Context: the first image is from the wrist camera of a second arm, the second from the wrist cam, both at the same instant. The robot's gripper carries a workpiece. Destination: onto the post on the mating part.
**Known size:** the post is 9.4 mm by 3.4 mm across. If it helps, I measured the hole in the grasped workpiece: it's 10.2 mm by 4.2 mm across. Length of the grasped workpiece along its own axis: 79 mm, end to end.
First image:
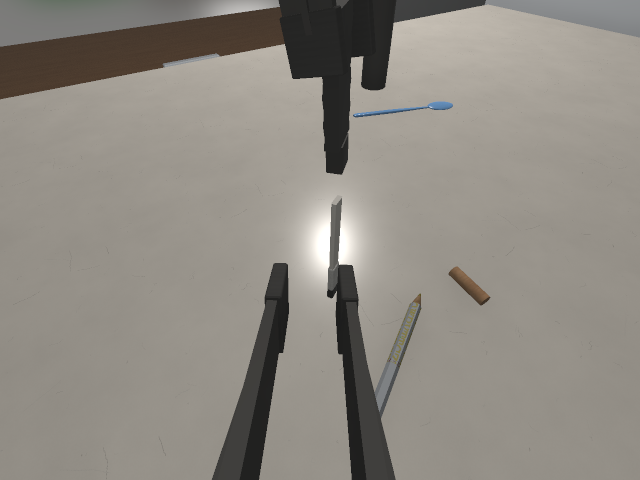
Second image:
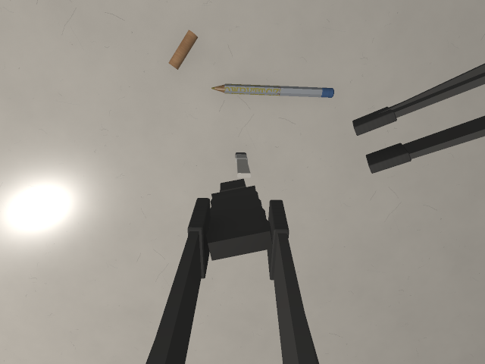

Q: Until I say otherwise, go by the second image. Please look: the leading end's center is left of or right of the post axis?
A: Left
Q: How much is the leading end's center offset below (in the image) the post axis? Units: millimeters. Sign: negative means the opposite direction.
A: 4
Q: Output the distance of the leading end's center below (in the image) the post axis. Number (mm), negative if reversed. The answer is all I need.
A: 4
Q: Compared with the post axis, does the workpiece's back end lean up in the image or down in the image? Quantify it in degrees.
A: Down, 1°
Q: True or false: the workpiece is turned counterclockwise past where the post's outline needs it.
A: True
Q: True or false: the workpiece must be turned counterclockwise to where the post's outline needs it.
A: False
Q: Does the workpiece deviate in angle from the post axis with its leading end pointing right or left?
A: Left
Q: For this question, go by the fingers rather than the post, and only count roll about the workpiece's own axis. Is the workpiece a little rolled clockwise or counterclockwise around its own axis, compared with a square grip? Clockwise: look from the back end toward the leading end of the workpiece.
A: Counterclockwise
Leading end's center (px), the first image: [337, 166]
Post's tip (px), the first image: [336, 200]
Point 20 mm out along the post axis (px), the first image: [338, 172]
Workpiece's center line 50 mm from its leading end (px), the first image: [337, 77]
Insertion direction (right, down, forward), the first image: [0.00, 0.69, 0.73]
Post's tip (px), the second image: [244, 175]
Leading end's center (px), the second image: [233, 187]
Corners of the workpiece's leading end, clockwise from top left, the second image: [219, 182], [243, 178], [246, 192], [222, 196]
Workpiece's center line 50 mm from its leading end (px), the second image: [237, 217]
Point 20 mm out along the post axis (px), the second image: [245, 182]
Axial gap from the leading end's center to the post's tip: 19 mm
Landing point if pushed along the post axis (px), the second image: [233, 181]
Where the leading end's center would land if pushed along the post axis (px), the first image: [336, 191]
